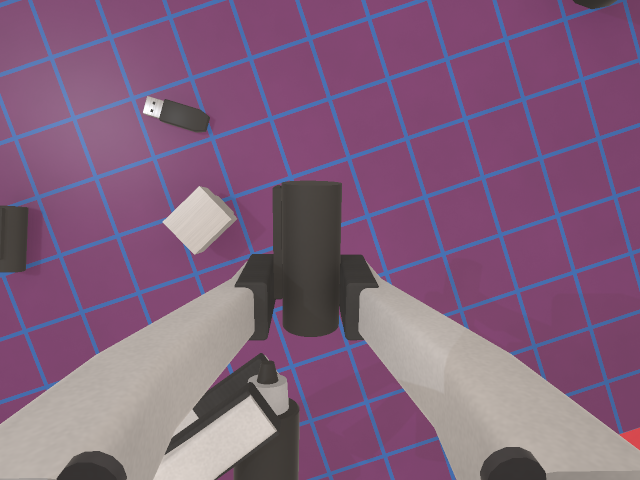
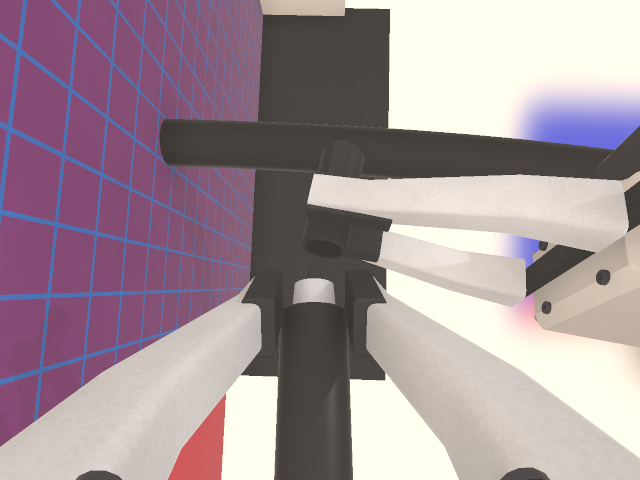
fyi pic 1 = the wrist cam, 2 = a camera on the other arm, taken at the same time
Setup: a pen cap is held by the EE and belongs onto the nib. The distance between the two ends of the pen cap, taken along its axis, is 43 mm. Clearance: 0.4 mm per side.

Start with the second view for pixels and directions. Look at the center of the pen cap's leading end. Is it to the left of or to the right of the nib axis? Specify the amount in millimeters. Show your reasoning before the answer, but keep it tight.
Leading end at x=324, y=249, nib at x=314, y=268
Gap along the axis ≈ 12.9 mm
Pushed straight on, it lands at x=324, y=282
Its miss has a component of 10.2 px to the right
Scale that way ≈ 2.95 px/mm
Offset = 10.2 / 2.95 = 3.5 mm
=> right, 3.5 mm
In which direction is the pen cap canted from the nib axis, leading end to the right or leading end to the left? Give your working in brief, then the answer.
Leading end at x=324, y=249
30 mm back along its center line: x=337, y=181
If it were straight, that would be at x=323, y=181
The difference has a component of 14.4 px to the right
At about 2.5 px/mm, that's 14.4 / 2.5 = 5.8 mm
Its rear end leans asin(5.8 / 30) = 11° that way, so its leading end points to the left
=> left
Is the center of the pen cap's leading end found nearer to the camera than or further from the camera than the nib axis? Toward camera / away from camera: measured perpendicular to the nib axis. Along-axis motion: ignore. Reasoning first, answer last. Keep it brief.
The second view: leading end at x=324, y=249, nib at x=314, y=268
The first view: leading end at x=310, y=324, nib at x=267, y=362
Let g be the gap along the axis, d the offset away from the second view's camera, and s the offset to the right in the second view
s ≈ 3.5 mm
In the second view it looks 7.0 mm out along the axis: 0.93 g - 0.37 d + 0.01 s = 7.0
In the first view it looks 12.9 mm across the axis (right is positive): 0.99 d - 0.11 s = 12.9
Solving: g = 12.8 mm, d = 13.4 mm
=> further
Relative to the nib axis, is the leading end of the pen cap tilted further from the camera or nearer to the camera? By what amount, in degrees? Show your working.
Leading end at x=324, y=249
30 mm back along its center line: x=337, y=181
If it were straight, that would be at x=323, y=181
The difference has a component of 0.3 px nearer to the camera
At about 1.42 px/mm, that's 0.3 / 1.42 = 0.2 mm
Its rear end leans asin(0.2 / 30) = 0° that way
=> 0°
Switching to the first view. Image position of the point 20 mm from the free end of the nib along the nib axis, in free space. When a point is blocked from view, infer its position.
x=268, y=299
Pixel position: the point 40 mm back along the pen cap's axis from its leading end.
x=311, y=194
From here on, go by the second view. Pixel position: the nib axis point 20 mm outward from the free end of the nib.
x=314, y=214
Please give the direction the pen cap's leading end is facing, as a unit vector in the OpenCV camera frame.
[-0.19, 0.89, -0.42]
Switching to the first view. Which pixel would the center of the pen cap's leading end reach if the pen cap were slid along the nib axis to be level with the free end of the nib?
x=310, y=366
